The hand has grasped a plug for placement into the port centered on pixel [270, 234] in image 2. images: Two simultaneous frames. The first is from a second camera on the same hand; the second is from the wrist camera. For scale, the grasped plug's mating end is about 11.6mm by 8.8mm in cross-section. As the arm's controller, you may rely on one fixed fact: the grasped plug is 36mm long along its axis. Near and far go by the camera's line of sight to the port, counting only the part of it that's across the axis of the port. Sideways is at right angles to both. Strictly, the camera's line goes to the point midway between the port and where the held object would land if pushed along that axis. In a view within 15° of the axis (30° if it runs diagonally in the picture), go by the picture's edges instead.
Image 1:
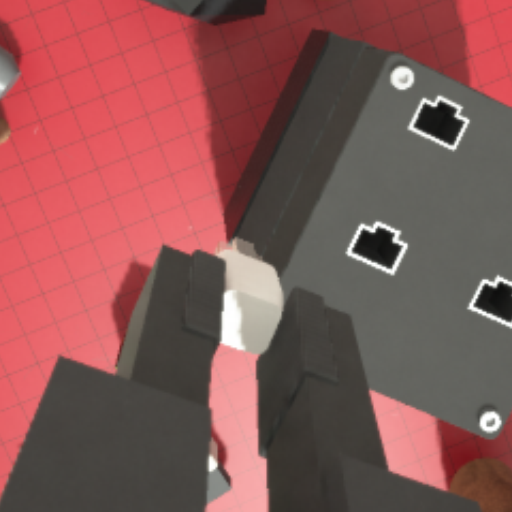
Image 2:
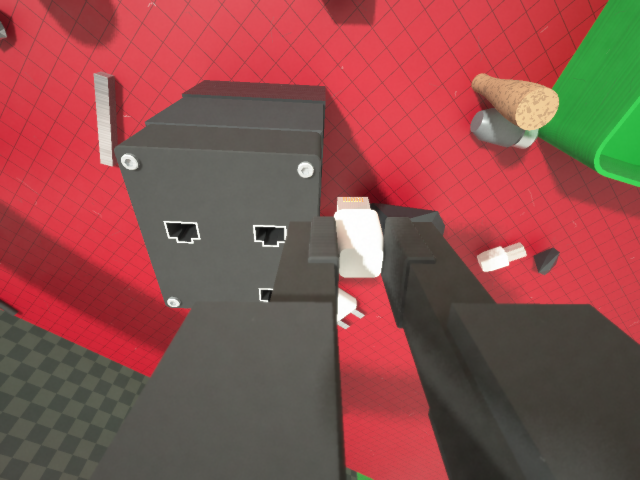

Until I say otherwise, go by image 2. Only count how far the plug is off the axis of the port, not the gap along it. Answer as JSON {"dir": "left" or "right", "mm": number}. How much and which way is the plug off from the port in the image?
{"dir": "right", "mm": 32.3}
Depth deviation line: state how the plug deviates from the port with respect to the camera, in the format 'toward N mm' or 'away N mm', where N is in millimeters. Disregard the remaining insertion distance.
toward 18.0 mm
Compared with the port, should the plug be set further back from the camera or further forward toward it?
Further back
